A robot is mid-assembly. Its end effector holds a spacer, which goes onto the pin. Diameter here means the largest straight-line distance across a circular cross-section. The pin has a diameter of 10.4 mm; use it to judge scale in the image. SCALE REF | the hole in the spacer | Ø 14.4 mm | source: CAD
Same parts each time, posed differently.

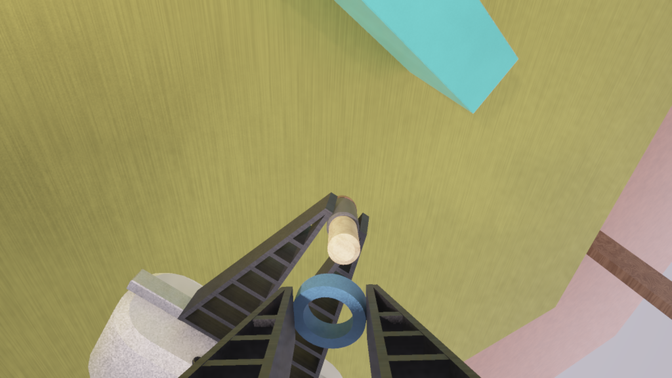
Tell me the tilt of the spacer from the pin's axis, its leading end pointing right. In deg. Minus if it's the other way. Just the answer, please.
8
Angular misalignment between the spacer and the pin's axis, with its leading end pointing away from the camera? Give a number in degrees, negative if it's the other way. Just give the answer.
-12
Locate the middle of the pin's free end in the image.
x=343, y=250

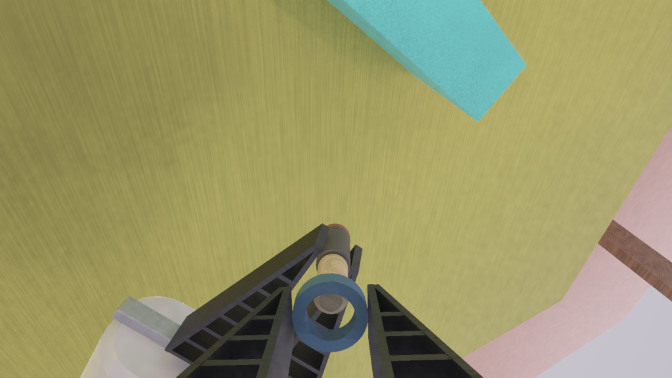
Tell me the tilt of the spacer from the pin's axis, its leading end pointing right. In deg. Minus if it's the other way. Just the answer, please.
-1
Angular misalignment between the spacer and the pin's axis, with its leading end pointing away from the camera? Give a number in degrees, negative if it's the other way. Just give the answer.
2
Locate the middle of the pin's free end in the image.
x=330, y=300
